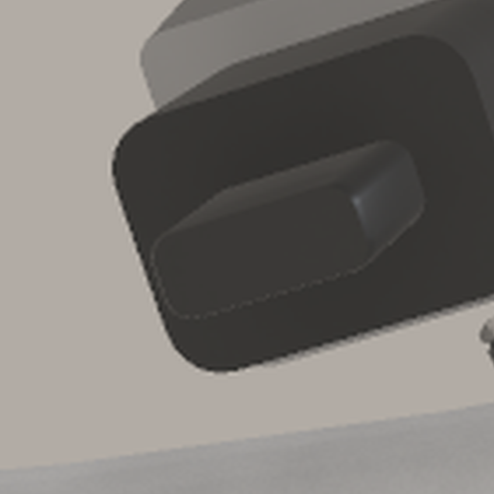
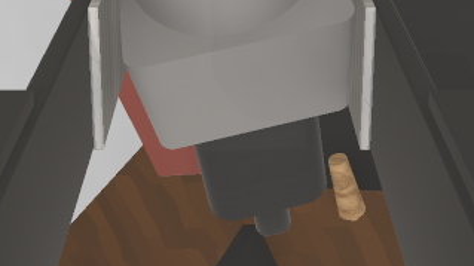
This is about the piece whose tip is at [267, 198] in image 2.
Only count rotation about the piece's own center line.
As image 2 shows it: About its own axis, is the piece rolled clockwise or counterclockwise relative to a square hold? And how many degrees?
counterclockwise, 10°

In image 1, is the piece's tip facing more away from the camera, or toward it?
toward

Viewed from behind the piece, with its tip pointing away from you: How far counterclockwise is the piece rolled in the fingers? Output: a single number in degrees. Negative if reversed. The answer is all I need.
10

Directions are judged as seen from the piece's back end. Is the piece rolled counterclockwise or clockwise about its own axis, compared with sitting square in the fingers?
counterclockwise
